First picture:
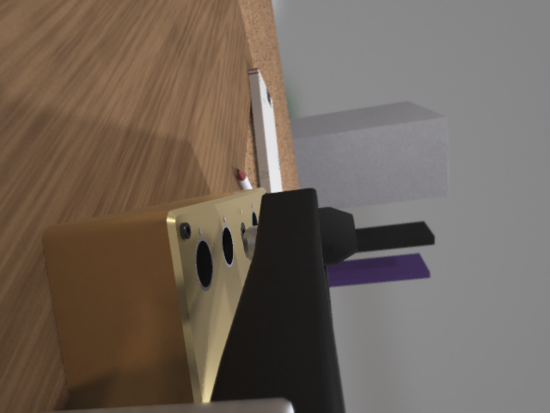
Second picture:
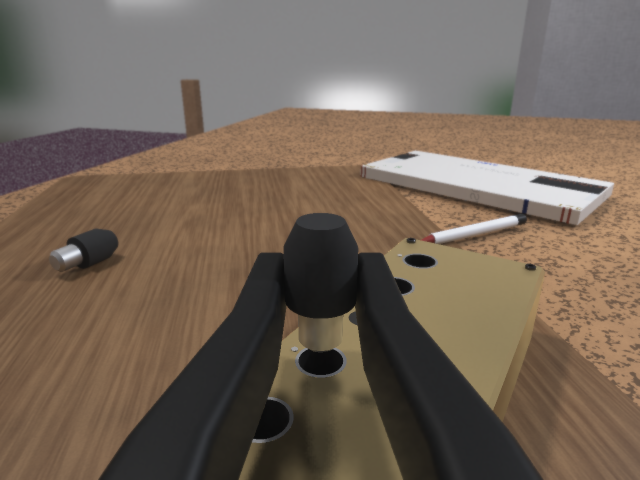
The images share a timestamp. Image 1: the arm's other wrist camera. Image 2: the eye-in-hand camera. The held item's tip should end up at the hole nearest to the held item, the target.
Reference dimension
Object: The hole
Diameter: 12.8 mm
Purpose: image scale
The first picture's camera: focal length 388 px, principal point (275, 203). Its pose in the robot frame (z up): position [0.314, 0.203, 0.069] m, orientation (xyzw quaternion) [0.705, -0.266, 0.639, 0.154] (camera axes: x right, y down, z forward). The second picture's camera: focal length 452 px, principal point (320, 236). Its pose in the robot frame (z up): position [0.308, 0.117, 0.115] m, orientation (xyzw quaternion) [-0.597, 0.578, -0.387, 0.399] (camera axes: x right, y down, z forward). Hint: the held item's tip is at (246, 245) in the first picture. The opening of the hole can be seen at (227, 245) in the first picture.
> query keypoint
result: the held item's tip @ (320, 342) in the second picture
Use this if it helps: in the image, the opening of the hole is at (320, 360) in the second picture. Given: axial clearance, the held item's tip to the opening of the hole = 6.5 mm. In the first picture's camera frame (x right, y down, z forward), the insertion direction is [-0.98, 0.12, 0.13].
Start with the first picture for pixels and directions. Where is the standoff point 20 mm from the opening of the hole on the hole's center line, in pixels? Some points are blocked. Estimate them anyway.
(285, 239)
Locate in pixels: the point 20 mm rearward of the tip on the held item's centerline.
(304, 238)
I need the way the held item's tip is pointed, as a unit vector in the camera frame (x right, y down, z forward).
[-0.98, 0.12, 0.13]
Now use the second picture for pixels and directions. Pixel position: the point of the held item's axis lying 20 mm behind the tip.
(320, 279)
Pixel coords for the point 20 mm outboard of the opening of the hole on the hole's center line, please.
(321, 299)
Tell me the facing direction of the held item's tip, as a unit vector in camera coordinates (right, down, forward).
[0.00, 0.92, 0.38]
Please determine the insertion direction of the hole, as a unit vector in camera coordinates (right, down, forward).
[0.00, 0.92, 0.38]
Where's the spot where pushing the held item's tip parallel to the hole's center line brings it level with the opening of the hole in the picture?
(320, 362)
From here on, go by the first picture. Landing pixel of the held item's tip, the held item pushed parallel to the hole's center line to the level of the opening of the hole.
(227, 247)
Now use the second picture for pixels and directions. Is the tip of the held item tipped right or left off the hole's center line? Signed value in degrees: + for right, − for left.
0
